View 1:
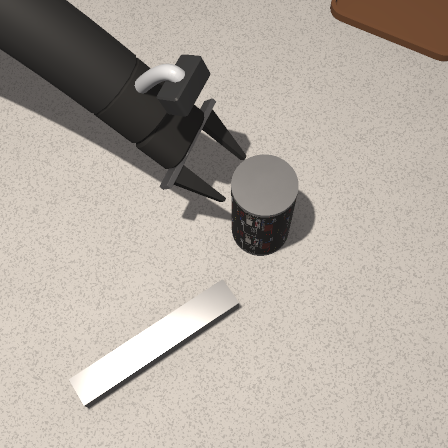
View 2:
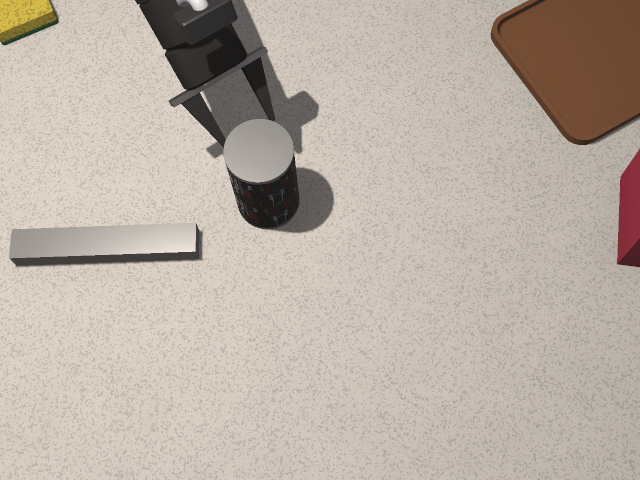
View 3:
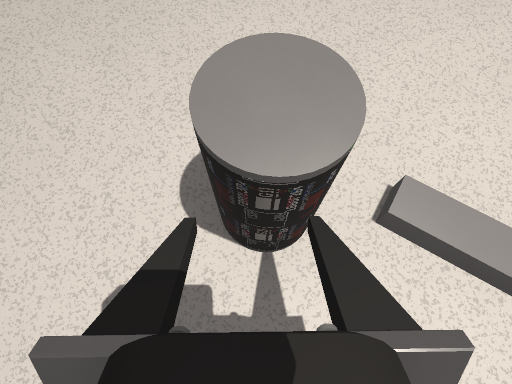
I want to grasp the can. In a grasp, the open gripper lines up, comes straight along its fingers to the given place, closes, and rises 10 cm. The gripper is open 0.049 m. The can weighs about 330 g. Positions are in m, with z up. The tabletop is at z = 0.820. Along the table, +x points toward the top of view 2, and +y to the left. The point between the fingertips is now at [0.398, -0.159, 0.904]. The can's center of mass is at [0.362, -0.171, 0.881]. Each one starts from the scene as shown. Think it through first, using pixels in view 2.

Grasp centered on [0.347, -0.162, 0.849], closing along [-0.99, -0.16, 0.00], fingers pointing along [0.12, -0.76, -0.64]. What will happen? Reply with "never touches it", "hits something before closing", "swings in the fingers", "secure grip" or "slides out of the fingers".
Open fingertips: [253, 181] and [260, 225]
Their height above the table: 0.029 m
Way in: a finger hits the can at [233, 176].
Answer: hits something before closing

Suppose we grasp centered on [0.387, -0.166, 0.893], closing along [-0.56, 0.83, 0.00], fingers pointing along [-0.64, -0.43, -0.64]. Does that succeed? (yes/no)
Open fingertips: [237, 161] and [278, 136]
Their height above the table: 0.073 m
Way in: a finger hits the can at [233, 153].
Answer: no

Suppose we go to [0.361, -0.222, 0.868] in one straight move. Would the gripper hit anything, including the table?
Path of the gripper's tip: [250, 133] to [315, 181]
Height above the table: 0.084 m to 0.048 m
After 0.006 m, a finger hits the can at [234, 150].
Answer: Yes
